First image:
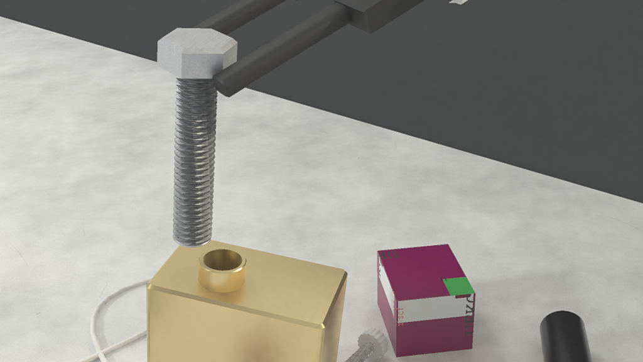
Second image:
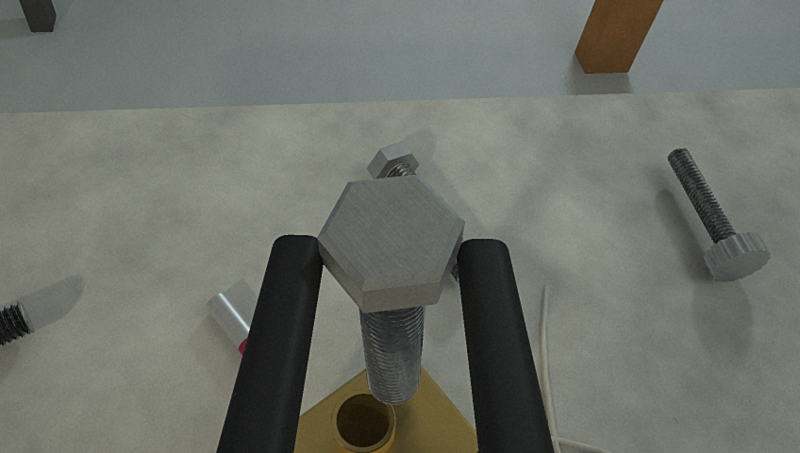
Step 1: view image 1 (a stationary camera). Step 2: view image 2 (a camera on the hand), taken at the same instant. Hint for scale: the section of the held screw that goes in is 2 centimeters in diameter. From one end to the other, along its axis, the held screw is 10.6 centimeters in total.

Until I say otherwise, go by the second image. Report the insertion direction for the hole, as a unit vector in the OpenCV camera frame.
[-0.02, 0.54, 0.84]
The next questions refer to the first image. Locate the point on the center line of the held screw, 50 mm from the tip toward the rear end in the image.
(194, 150)
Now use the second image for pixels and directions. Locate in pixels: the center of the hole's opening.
(363, 419)
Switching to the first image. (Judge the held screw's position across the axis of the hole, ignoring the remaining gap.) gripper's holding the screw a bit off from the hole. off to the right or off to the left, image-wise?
to the left
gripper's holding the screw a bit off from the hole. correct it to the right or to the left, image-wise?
to the right
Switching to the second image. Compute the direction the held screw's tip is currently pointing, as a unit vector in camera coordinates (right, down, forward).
[0.00, 0.54, 0.84]
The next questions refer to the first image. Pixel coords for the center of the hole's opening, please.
(222, 259)
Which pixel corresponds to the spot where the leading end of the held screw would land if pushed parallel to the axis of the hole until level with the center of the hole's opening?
(191, 255)
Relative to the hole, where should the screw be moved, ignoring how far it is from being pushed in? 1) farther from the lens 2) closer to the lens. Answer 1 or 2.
2
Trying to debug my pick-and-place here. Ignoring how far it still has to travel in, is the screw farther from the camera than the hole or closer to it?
Farther
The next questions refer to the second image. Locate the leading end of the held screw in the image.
(393, 380)
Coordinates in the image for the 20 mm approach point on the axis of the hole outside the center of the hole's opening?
(361, 402)
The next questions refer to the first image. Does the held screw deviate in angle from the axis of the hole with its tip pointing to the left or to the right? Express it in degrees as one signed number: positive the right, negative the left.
0
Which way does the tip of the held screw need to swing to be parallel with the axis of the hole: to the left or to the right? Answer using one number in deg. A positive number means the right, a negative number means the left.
0
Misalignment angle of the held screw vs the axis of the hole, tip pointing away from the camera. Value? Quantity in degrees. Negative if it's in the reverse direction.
1
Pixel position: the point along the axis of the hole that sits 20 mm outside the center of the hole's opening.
(224, 226)
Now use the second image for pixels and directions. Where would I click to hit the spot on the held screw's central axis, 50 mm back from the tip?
(392, 323)
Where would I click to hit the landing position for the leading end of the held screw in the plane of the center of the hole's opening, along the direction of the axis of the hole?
(392, 389)
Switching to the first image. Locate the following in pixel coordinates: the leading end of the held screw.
(192, 238)
